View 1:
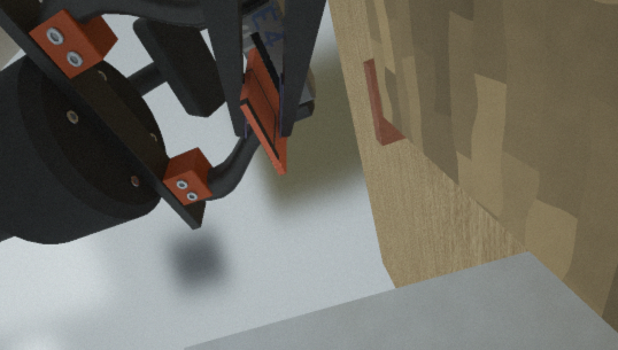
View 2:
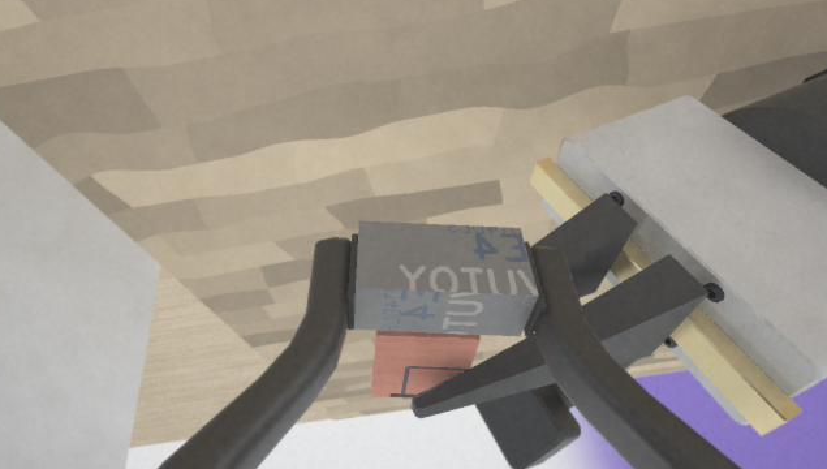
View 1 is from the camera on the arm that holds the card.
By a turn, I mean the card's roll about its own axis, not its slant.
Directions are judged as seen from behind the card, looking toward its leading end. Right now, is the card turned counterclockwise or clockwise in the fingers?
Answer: Counterclockwise

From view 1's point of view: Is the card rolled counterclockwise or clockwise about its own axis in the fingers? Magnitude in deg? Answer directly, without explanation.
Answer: 26° counterclockwise

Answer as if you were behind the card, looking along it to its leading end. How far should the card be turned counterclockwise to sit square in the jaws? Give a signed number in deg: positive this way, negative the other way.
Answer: -26
